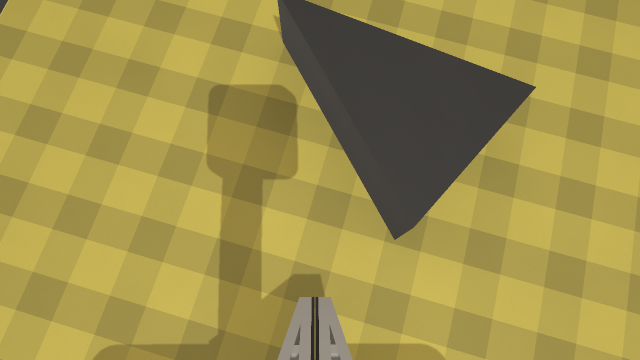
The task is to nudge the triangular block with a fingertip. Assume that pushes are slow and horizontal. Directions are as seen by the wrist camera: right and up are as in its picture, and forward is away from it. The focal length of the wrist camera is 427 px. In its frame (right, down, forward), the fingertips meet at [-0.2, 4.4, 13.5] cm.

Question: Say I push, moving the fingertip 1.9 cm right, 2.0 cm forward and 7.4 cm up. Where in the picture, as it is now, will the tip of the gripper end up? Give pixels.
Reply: [367, 97]

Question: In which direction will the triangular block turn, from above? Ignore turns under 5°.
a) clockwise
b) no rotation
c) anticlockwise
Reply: a

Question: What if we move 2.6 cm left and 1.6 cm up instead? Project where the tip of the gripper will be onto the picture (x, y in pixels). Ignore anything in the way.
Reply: [233, 269]

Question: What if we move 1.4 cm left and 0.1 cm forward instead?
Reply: [270, 318]
